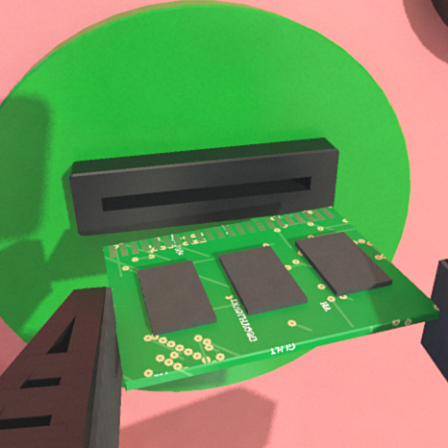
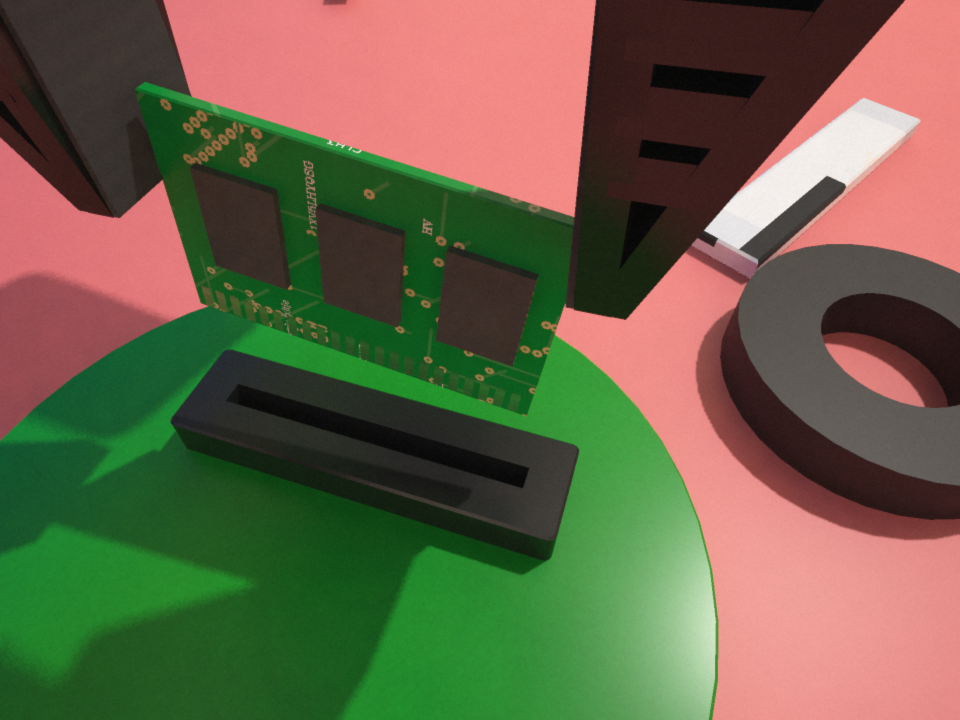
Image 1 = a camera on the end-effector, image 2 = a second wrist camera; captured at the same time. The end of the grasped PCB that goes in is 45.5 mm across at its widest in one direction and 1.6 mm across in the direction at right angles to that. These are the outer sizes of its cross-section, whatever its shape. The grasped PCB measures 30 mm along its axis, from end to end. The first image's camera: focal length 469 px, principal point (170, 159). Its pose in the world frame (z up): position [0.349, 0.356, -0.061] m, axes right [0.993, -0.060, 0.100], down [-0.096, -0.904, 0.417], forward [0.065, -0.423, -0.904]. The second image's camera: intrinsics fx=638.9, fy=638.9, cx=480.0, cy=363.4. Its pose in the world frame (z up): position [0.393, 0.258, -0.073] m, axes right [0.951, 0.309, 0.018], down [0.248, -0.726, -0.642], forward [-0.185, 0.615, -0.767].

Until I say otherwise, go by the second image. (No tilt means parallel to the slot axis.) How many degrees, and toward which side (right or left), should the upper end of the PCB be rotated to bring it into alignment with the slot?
6° to the left
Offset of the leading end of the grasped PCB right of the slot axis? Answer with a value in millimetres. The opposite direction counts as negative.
0.7
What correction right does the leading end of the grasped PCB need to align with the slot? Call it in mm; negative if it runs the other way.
-0.7
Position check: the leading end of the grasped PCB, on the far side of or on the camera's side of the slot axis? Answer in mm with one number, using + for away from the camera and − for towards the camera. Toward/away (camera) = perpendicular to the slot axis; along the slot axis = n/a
1.2
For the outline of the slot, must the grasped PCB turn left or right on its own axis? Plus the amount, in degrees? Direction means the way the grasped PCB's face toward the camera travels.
0°
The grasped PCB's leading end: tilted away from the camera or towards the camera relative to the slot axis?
away
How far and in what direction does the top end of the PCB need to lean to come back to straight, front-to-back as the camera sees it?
4° away from the camera
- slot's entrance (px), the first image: (207, 193)
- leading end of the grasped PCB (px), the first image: (222, 228)
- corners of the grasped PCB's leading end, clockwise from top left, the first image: (104, 245), (329, 206), (328, 213), (105, 253)
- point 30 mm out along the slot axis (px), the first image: (239, 280)
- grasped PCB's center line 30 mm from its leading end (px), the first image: (292, 347)
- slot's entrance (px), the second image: (372, 433)
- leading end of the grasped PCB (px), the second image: (362, 355)
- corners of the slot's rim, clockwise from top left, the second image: (238, 383), (529, 467), (523, 488), (225, 400)
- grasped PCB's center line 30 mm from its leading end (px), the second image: (357, 156)
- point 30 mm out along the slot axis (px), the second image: (342, 284)
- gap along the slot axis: 16.3 mm
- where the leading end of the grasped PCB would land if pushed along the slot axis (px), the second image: (375, 425)
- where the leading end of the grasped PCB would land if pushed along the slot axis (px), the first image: (207, 188)
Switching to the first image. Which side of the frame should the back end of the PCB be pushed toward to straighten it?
Left
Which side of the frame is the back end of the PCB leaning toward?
Right
